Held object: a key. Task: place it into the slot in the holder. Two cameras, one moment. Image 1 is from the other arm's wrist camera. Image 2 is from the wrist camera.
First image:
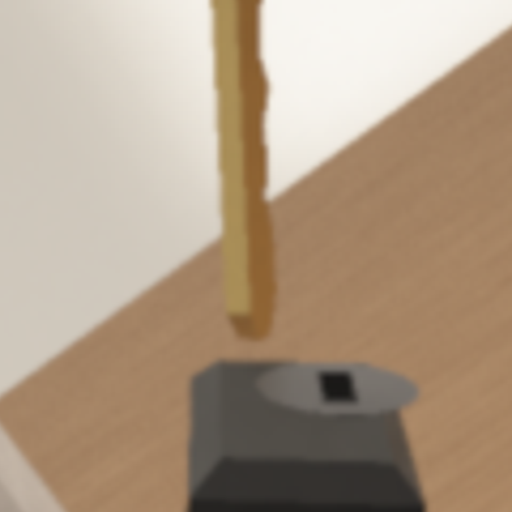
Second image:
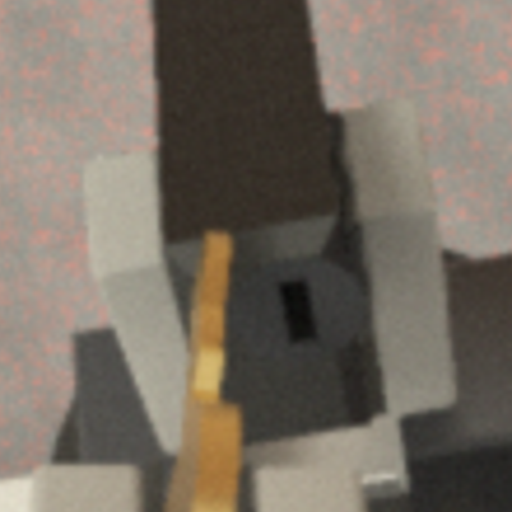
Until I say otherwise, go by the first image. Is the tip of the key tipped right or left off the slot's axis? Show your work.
Tip at x=254, y=336
20 mm back along its center line: x=244, y=92
If it were straight, that would be at x=266, y=91
The difference has a component of 22.8 px left
At about 12.44 px/mm, that's 22.8 / 12.44 = 1.8 mm
Its rear end leans asin(1.8 / 20) = 5° that way, so its tip points right
Answer: right
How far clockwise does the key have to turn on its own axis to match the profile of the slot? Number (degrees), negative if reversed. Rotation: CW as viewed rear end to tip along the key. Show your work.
Across its tip, its midline runs from x=243, y=335 to x=266, y=337
Matched to the slot, that would run from x=242, y=337 to x=267, y=335
So it's rolled about 22° clockwise
Answer: -22
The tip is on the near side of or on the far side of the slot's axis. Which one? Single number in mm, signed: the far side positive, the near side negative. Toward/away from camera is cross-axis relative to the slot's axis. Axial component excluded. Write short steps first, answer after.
The first image: tip at x=254, y=336, slot at x=337, y=387
The second image: tip at x=214, y=240, slot at x=298, y=311
Let g be the gap along the axis, d the offset away from the first image's camera, and s the offset to the right in the first image
s ≈ -7.1 mm
In the first image it looks 3.9 mm out along the axis: 0.95 g + 0.31 d + 0.01 s = 3.9
In the second image it looks -7.6 mm out along the axis: 0.64 g - 0.77 d + 0.01 s = -7.6
Solving: g = 0.8 mm, d = 10.4 mm
Answer: 10.4
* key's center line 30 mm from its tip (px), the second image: x=197, y=462
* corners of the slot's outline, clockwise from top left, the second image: x=277, y=282, x=306, y=277, x=318, y=339, x=289, y=344
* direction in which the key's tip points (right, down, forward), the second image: [0.10, -0.73, 0.67]
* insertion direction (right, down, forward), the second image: [0.01, -0.73, 0.69]
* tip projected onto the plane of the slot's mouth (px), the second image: x=214, y=235
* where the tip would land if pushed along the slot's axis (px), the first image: x=254, y=345
